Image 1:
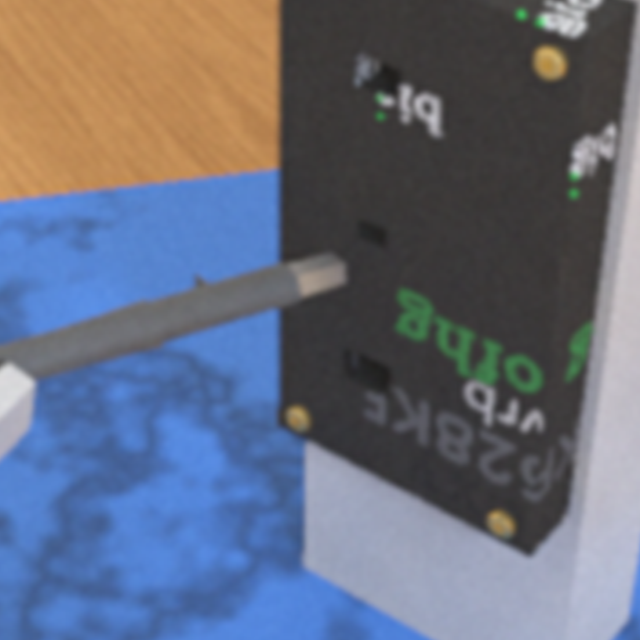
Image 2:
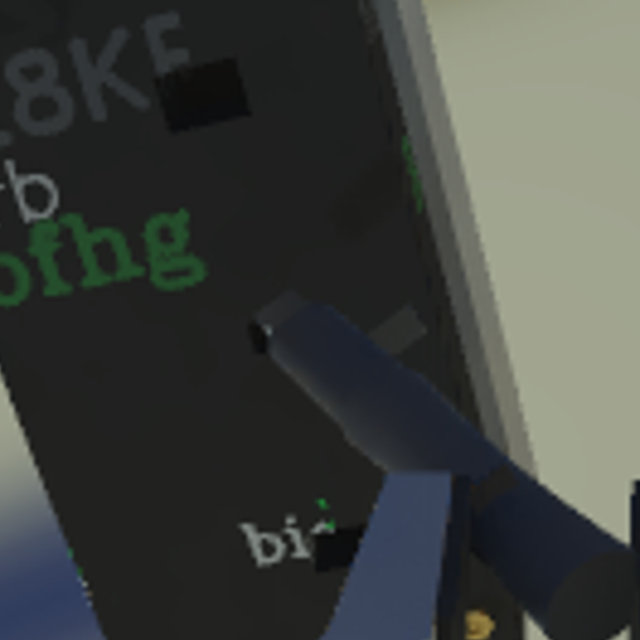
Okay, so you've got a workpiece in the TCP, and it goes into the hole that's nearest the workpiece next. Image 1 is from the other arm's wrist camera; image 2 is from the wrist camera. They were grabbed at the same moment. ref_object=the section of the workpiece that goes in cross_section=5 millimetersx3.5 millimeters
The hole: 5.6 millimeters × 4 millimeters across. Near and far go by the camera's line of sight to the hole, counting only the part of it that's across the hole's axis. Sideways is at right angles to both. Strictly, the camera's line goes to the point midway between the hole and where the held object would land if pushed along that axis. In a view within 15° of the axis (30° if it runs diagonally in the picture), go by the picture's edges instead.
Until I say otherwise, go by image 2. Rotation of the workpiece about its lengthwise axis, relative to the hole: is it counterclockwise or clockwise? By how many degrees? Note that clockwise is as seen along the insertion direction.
Hard to tell from this view: somewhere between 5° counterclockwise and 34° counterclockwise. A closer look or another angle would help.

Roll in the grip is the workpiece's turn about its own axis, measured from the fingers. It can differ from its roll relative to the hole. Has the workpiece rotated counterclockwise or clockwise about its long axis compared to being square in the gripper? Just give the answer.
counterclockwise

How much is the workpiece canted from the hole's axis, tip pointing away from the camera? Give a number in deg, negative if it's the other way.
+14

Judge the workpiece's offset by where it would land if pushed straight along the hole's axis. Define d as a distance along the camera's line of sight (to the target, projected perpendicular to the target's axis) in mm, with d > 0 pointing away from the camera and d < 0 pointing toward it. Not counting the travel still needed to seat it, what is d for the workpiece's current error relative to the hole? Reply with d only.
-5

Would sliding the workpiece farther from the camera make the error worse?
No

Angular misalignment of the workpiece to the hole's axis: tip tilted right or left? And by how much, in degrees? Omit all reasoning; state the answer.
left, 22°

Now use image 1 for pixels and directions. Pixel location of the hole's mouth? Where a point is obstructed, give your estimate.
(372, 233)

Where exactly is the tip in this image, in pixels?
(339, 267)

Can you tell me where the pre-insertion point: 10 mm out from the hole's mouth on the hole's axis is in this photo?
(335, 264)

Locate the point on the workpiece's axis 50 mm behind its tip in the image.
(42, 356)

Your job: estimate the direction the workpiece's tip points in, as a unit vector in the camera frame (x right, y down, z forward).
[0.90, -0.26, 0.36]

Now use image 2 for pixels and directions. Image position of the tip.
(278, 312)

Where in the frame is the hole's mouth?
(274, 335)

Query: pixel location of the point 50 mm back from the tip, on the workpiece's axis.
(463, 478)

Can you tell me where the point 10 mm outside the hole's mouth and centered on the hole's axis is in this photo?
(262, 373)

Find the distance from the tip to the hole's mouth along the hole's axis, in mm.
5 mm

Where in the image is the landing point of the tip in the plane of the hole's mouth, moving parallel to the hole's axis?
(284, 293)

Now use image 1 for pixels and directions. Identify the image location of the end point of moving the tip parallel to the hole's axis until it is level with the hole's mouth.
(358, 251)

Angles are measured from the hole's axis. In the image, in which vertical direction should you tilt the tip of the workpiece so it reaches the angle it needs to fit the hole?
Up

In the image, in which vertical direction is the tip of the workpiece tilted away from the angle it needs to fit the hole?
Down
